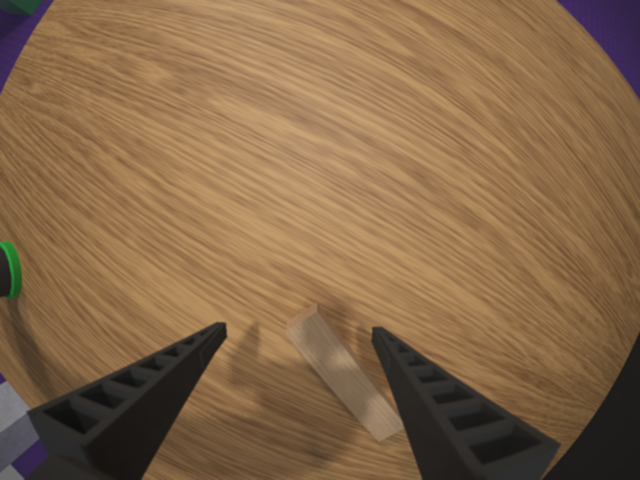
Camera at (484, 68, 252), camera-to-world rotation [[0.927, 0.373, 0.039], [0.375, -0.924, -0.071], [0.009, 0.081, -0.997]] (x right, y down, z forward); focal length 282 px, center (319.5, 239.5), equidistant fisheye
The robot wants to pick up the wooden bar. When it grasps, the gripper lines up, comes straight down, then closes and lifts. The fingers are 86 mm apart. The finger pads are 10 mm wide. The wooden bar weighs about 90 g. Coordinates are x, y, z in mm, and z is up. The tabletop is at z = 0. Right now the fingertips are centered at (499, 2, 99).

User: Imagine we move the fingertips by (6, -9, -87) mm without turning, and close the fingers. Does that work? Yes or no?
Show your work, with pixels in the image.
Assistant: Open fingertips: (259, 303) and (355, 305)
Their height above the table: 12 mm
Way in: clear.
The fingers overlap it by 14 mm from their tips.
They only catch its edge, so the first finger pushes it aside.
Answer: No

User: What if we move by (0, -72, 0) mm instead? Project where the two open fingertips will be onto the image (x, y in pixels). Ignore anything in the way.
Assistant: (202, 410) and (324, 421)

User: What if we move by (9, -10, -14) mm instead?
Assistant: (241, 339) and (373, 342)

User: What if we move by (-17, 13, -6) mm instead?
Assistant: (211, 296) and (353, 301)

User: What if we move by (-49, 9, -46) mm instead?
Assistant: (191, 270) and (302, 274)
